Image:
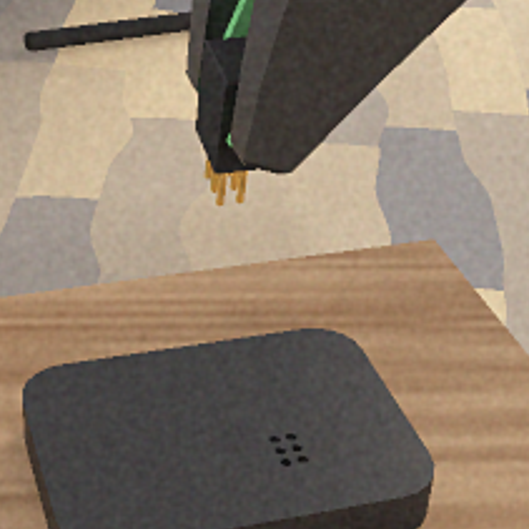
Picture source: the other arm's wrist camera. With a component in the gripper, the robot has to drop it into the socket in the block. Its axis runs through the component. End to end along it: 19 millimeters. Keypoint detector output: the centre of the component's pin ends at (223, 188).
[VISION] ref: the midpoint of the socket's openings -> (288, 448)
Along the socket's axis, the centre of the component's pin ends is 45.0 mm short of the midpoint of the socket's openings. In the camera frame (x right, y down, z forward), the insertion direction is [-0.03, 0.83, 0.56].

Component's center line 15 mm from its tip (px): (236, 90)
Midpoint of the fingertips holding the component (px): (232, 127)
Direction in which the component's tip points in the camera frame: [-0.08, 0.70, 0.71]
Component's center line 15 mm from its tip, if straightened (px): (229, 76)
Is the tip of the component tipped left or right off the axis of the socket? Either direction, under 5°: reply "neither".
neither
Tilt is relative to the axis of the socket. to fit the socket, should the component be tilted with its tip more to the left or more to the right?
right
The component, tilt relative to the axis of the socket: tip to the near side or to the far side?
Far side
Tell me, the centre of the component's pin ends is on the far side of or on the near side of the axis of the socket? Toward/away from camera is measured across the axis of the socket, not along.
Near side
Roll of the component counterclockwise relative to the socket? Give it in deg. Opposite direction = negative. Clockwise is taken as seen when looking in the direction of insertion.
0.0
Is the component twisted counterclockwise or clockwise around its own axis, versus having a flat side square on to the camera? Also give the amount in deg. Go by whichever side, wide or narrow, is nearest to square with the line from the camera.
Counterclockwise, 21.3°
